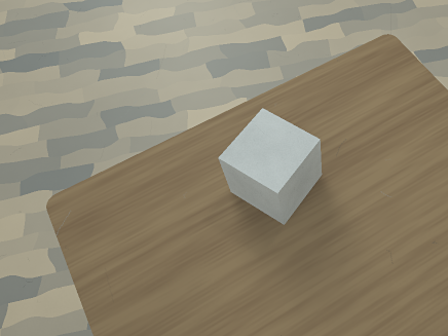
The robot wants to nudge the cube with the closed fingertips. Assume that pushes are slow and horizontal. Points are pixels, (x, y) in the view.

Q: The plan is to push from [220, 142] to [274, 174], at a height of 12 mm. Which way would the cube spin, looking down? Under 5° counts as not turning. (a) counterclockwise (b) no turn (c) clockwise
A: b

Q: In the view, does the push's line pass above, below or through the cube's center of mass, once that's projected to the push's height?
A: Through it

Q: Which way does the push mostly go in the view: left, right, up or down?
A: right
